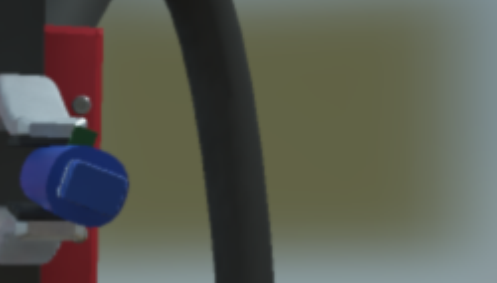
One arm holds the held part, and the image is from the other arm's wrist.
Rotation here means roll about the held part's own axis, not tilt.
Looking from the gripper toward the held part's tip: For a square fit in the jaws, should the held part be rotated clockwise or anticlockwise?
Clockwise

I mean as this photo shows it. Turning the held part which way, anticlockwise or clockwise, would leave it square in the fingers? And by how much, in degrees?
Anticlockwise, 19°

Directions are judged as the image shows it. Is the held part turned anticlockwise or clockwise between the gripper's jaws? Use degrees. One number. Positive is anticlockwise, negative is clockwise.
-19
